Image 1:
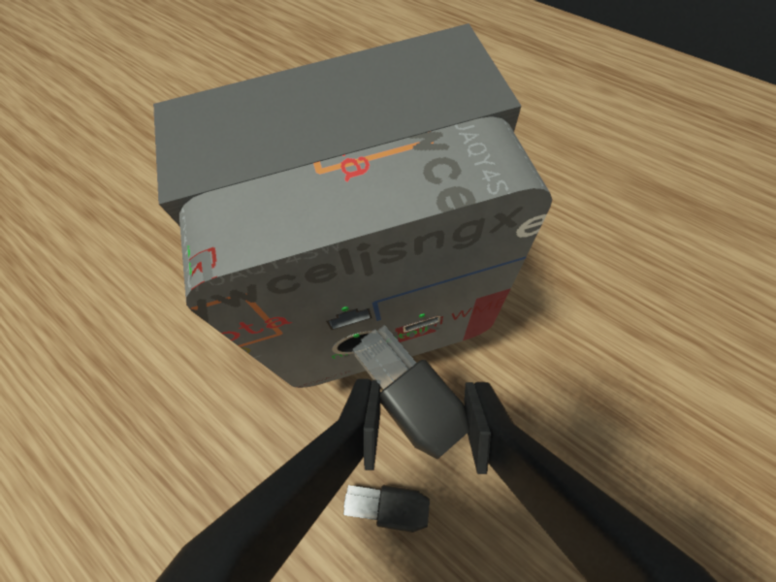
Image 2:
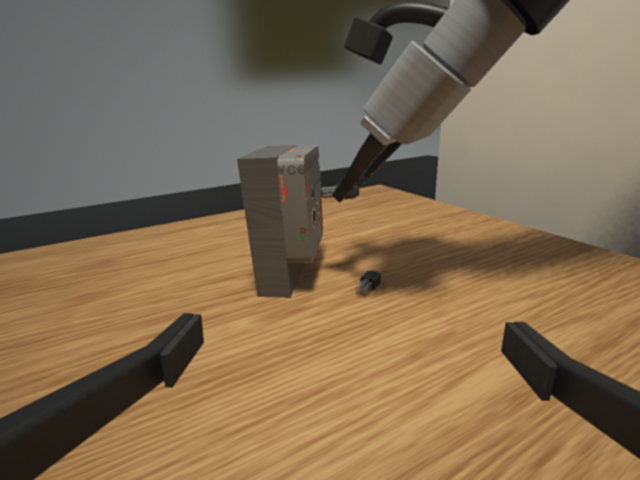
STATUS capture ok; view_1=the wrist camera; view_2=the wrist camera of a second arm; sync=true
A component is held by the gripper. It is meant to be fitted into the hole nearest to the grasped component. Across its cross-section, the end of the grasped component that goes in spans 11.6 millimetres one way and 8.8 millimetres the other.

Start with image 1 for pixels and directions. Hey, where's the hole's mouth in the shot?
(349, 319)

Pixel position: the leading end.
(369, 340)

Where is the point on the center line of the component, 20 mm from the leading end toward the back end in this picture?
(412, 394)

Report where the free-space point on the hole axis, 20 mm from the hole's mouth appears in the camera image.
(366, 382)

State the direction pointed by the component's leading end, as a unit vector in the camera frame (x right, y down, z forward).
[-0.62, -0.70, 0.36]

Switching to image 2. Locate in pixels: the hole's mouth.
(312, 195)

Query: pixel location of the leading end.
(321, 194)

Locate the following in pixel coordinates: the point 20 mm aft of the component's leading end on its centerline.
(341, 191)

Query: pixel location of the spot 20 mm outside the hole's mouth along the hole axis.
(333, 195)

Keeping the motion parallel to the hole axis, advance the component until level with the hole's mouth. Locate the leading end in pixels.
(313, 194)

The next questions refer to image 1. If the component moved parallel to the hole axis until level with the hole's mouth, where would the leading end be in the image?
(362, 315)

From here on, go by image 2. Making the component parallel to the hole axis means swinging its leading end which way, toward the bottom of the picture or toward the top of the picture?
Up

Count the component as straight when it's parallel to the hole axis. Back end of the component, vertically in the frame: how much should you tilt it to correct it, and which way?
4.8°, down

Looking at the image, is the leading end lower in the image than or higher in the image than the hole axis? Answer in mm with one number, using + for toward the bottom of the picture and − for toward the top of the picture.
-1.2

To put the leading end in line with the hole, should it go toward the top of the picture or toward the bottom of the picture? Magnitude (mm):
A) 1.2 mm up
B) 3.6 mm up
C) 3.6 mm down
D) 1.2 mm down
D

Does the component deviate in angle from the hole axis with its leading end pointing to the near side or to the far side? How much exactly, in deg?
21.2° to the near side

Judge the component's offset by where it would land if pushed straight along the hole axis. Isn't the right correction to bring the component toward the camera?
Yes

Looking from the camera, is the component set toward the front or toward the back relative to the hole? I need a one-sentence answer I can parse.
It is set toward the back.
